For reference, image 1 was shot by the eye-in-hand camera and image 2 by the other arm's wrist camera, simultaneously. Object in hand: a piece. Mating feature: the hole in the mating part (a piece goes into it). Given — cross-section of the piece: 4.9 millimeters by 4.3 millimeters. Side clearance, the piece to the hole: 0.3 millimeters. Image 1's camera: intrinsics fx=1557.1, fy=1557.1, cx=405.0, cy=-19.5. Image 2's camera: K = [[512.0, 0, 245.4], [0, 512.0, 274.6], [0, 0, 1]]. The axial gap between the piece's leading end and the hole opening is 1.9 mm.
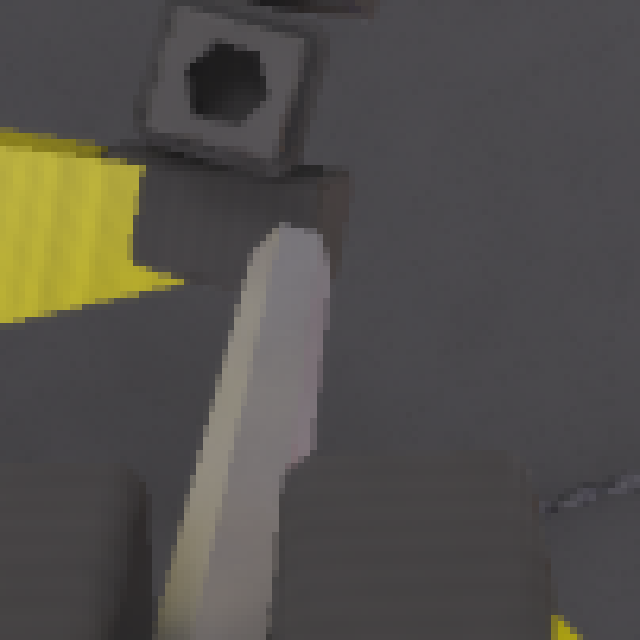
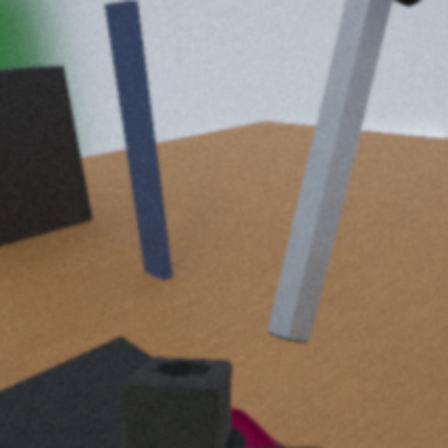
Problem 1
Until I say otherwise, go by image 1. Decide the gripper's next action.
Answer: Tilt the piece's tail end 3° to the right and 11° toward the top of the picture, pivoting on its tip. Shift the piece 4 mm to the left and 11 mm toward the top of the picture. Then slide it straight in.
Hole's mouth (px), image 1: (226, 84)
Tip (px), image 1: (292, 259)
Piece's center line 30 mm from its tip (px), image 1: (250, 491)
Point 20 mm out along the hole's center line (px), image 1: (204, 92)
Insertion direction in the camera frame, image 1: [-0.06, 0.05, 1.00]
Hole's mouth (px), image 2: (182, 368)
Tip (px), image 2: (288, 337)
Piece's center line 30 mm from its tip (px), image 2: (360, 37)
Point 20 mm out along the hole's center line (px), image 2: (184, 142)
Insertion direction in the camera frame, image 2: [-0.02, 1.00, 0.07]
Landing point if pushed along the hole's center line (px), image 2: (287, 355)
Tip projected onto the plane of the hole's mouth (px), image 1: (292, 255)
